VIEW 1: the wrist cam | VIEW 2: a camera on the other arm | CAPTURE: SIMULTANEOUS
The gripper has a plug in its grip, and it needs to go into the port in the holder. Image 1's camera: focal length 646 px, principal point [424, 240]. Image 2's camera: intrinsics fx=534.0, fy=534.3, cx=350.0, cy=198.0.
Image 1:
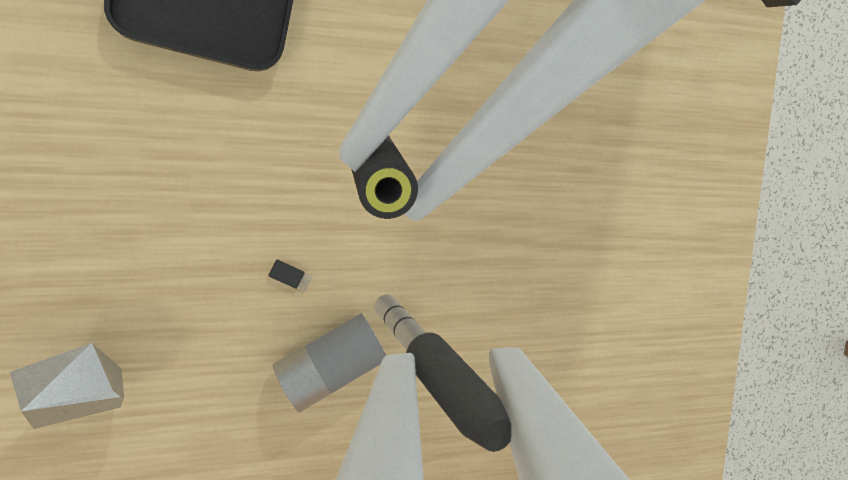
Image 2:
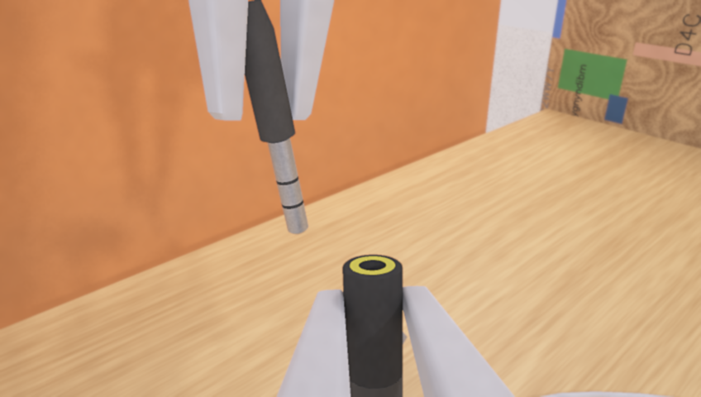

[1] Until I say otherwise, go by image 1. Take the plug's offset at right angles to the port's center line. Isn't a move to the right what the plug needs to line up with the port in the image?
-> Yes
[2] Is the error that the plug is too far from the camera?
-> Yes
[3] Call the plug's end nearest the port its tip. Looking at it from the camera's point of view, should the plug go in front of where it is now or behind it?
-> front
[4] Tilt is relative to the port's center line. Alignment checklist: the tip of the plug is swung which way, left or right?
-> left
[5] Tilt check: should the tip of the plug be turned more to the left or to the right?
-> right
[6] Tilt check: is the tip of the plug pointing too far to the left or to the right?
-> left
